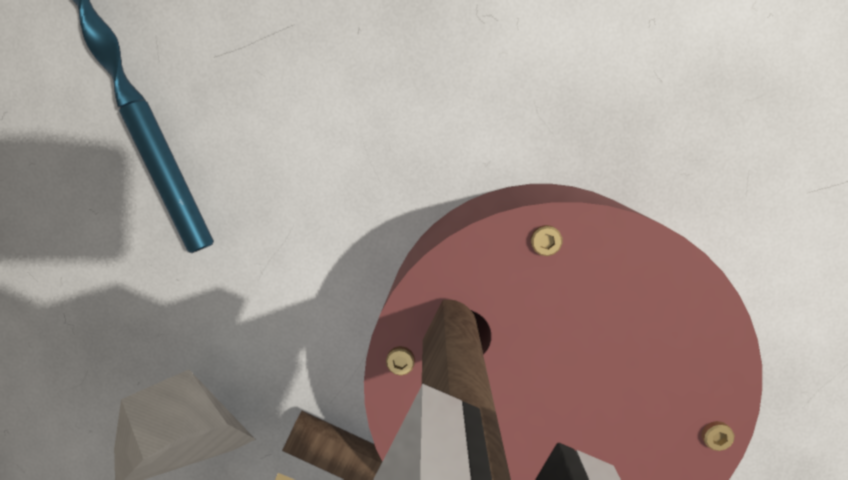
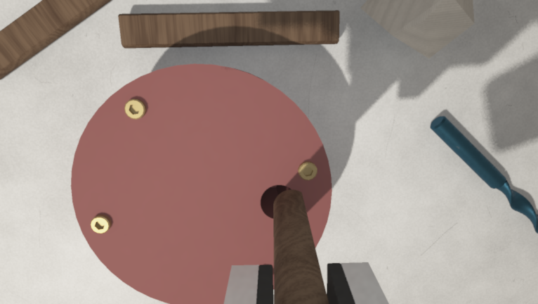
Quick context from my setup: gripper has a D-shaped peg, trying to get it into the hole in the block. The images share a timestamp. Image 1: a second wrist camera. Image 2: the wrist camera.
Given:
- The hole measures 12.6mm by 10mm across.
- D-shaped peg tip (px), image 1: (447, 326)
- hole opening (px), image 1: (462, 336)
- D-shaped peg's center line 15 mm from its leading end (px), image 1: (450, 357)
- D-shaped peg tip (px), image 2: (291, 206)
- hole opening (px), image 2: (278, 202)
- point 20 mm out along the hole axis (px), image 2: (284, 228)
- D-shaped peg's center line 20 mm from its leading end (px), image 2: (295, 234)
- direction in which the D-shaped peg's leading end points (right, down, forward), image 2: [0.01, -0.23, 0.97]
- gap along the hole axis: 0.0017 m
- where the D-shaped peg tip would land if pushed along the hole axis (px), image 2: (291, 204)
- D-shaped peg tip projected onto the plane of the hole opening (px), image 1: (447, 323)
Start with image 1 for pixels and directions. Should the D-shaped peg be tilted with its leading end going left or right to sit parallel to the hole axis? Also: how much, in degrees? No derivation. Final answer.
3 degrees right
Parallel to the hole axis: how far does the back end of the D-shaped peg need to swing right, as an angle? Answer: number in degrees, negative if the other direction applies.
-3
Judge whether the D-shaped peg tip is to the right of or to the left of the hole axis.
left
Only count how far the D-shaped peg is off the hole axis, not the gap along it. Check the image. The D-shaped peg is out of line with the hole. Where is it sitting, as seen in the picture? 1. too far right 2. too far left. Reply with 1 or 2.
2
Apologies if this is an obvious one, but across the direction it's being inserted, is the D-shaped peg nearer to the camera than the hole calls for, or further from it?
nearer
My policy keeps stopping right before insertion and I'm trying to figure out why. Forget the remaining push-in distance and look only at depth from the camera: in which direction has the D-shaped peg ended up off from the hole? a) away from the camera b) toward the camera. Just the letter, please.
b
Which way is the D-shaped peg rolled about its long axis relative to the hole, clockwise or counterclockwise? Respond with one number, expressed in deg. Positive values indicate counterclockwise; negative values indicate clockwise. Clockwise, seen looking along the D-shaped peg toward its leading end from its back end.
23
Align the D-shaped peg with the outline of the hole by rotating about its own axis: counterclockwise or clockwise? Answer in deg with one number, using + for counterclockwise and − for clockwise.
-23
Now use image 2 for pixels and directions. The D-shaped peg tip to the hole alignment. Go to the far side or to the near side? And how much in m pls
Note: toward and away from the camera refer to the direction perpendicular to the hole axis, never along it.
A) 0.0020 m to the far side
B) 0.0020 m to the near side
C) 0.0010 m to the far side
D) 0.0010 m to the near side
B
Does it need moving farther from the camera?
No.
